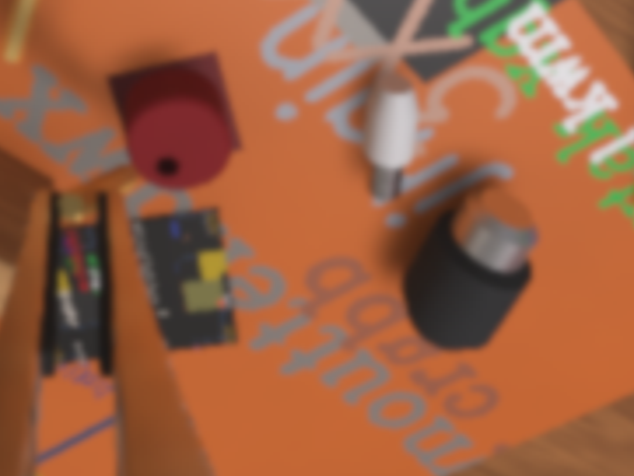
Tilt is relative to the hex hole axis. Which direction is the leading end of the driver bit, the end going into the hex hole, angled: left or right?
right
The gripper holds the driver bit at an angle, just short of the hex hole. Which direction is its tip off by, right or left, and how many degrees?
Right, 17 degrees
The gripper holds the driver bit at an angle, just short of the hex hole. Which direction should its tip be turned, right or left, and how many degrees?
Left, 17 degrees
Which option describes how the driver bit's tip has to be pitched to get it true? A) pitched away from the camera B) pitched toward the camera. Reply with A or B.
B
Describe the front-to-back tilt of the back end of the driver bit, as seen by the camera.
Leaning toward the camera
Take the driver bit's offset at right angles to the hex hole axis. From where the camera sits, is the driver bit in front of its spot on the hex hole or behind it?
in front
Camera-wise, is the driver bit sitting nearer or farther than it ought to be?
nearer
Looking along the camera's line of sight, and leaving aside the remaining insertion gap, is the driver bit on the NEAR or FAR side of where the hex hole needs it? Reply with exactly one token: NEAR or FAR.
NEAR
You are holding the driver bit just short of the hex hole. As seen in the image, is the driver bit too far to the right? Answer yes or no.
No
